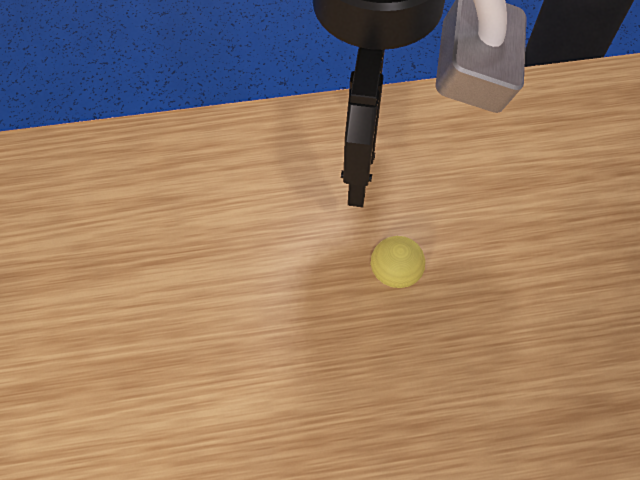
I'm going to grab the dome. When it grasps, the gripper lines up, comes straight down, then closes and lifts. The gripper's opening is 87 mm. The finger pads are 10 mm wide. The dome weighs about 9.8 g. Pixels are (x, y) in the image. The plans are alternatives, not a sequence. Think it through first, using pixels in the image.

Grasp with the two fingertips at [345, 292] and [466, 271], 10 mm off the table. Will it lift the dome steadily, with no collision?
Way in: clear.
The fingers overlap it by 3 mm from their tips.
They meet a corner or a slope.
That's too steep for friction to hold.
Answer: No.

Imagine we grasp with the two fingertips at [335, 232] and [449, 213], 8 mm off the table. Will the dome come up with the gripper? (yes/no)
Way in: clear.
Between the pads: nothing. They close 6 mm to the side of it.
Answer: no
